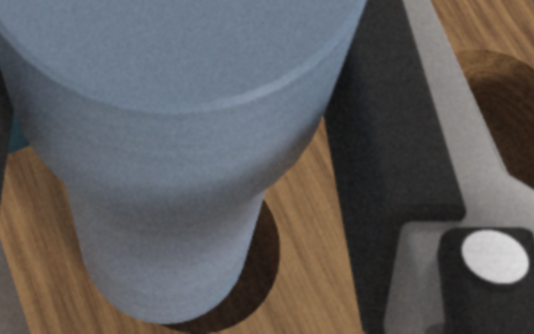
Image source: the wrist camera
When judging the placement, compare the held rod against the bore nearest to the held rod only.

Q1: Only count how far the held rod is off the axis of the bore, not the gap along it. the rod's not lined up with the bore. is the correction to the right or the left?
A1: to the right

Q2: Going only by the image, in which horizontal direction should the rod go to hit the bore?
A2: Rightward

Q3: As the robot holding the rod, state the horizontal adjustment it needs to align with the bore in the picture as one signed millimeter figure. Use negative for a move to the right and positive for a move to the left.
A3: -5.1 mm

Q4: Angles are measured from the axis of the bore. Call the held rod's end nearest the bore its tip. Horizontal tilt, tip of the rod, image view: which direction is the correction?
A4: Right

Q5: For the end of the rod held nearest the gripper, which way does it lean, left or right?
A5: right

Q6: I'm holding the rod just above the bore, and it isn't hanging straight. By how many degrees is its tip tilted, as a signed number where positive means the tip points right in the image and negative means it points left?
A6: -2°
